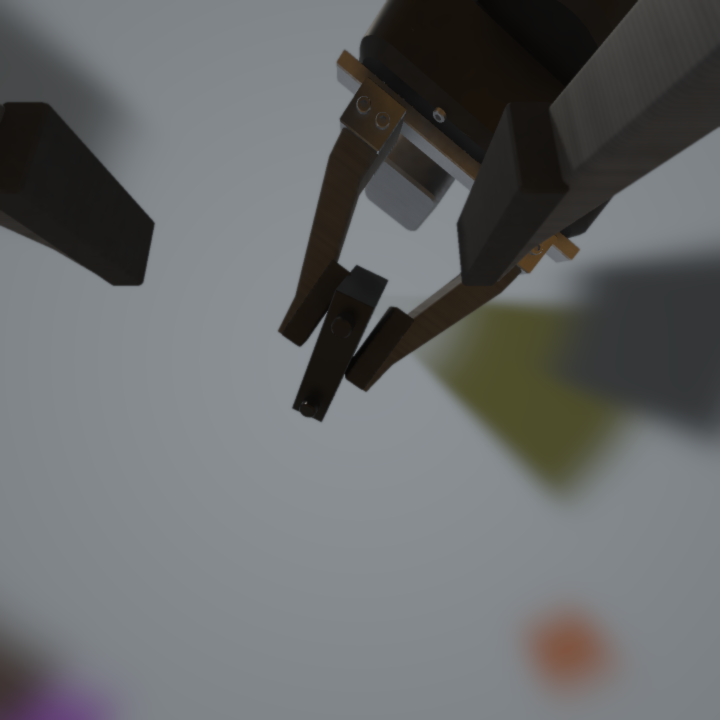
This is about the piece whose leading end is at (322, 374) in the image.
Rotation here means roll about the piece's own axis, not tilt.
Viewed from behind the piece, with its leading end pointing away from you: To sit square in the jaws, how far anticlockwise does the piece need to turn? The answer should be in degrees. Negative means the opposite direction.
+12
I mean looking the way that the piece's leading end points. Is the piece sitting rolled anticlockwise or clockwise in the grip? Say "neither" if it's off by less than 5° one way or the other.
clockwise
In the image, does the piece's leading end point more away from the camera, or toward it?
toward
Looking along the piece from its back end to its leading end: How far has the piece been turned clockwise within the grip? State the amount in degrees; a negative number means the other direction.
+12
